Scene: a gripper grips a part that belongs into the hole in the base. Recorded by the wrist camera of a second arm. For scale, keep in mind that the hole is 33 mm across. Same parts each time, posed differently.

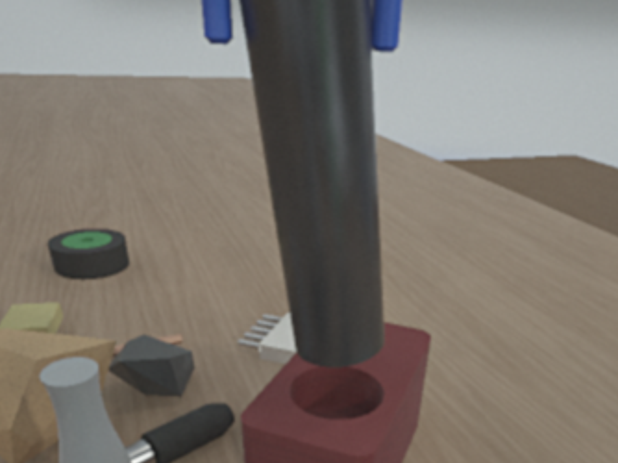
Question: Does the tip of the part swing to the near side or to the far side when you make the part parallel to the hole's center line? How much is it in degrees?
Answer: near side, 3°
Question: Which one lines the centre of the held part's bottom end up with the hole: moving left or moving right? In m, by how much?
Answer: left, 0.0001 m

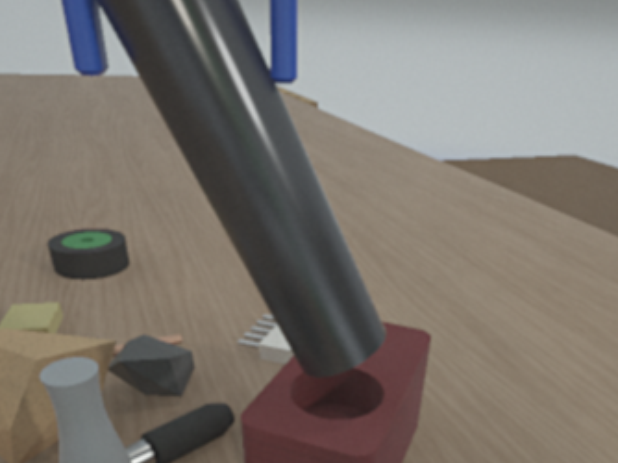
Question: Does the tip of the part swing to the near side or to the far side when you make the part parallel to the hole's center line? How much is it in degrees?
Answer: far side, 2°
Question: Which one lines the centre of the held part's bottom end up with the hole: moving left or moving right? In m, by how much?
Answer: left, 0.0013 m

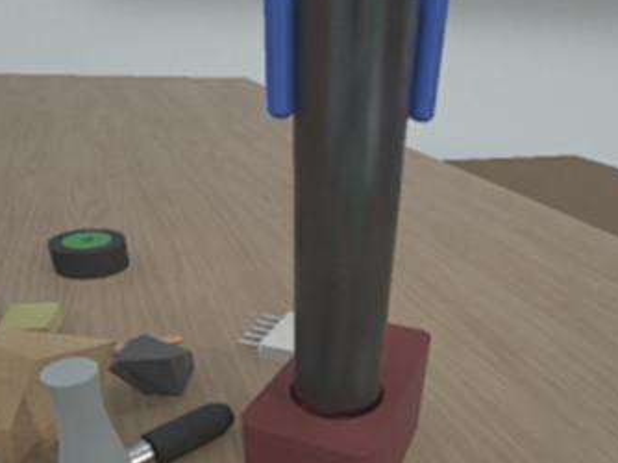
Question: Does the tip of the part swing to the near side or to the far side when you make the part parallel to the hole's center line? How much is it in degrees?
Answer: 0°
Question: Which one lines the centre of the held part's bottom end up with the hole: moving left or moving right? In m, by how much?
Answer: 0.0000 m

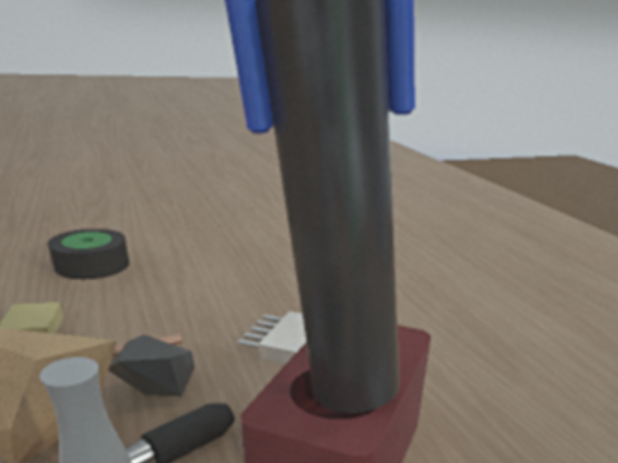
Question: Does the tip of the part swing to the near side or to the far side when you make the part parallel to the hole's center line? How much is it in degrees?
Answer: near side, 2°
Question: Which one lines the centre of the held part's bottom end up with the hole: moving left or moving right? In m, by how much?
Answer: left, 0.0065 m

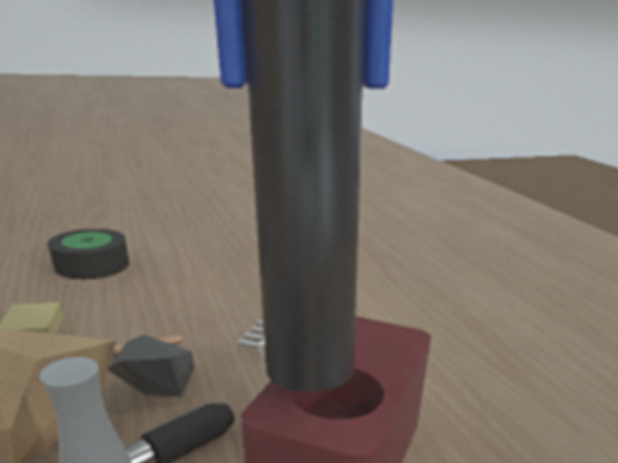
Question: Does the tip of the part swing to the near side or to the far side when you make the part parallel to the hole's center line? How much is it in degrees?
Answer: far side, 3°
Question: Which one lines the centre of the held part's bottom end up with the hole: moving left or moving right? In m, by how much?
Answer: right, 0.0094 m

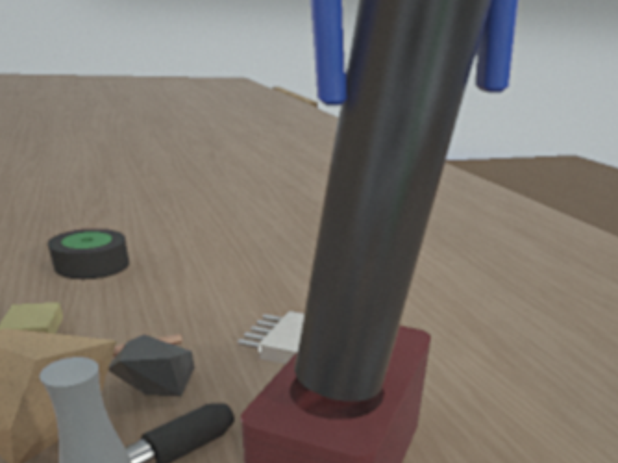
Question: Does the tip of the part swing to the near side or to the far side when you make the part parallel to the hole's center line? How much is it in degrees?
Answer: far side, 1°
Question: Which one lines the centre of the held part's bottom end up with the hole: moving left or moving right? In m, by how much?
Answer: left, 0.0004 m

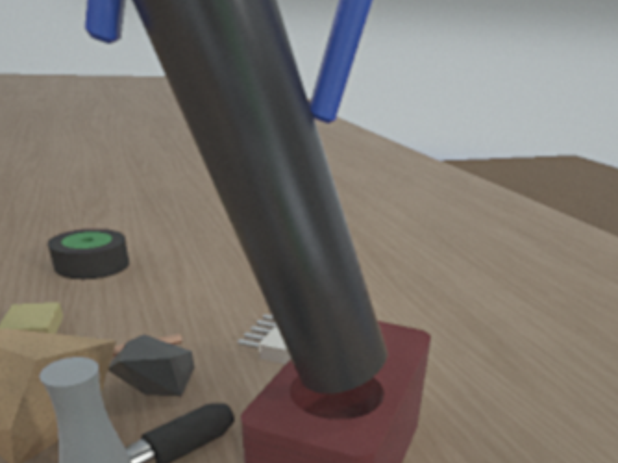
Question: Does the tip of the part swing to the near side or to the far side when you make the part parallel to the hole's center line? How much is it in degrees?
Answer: near side, 4°
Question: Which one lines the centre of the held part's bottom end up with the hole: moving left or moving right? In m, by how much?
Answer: left, 0.0015 m

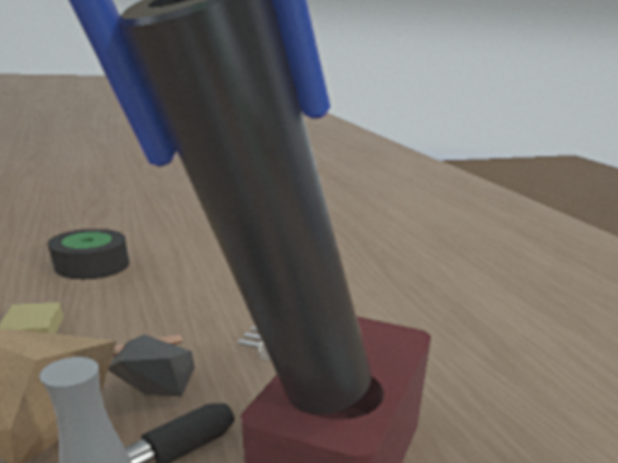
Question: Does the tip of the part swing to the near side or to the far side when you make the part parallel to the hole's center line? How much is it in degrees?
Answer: near side, 13°
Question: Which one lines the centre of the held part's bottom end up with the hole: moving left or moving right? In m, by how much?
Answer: right, 0.0033 m
